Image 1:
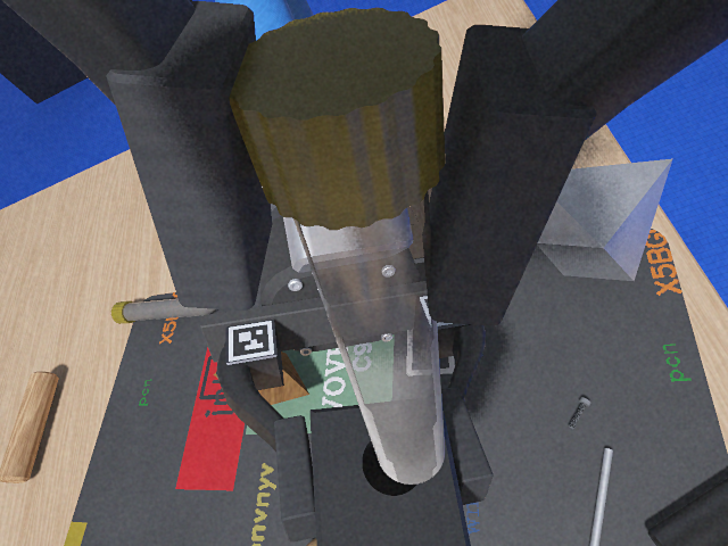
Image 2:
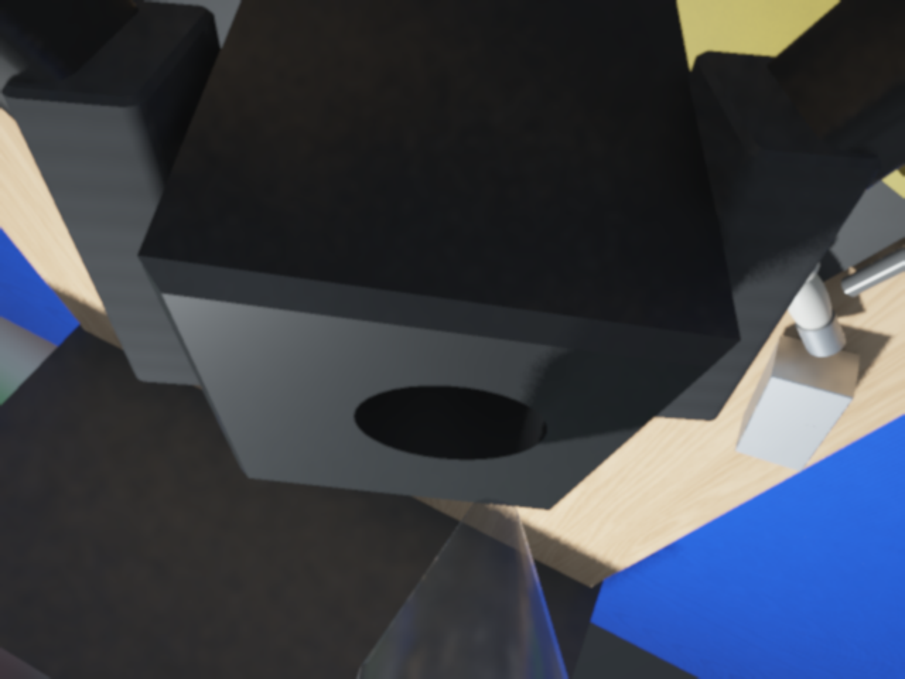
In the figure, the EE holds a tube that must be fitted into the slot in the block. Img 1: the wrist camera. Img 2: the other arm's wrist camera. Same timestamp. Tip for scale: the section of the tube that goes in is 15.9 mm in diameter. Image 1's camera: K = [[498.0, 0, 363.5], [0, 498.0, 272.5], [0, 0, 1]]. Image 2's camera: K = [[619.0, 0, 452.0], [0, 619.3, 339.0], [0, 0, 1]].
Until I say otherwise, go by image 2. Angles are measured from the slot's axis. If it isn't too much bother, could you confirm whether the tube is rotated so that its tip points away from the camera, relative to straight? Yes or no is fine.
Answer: Yes
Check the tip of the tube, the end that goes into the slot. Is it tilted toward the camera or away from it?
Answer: Away from it
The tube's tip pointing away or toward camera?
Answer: away
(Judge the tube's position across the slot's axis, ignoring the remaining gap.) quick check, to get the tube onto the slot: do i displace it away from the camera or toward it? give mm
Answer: toward the camera, 4.3 mm
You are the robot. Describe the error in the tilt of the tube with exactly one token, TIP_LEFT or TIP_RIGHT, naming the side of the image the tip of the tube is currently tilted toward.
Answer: TIP_RIGHT
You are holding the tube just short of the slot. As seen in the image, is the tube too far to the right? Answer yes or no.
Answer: Yes
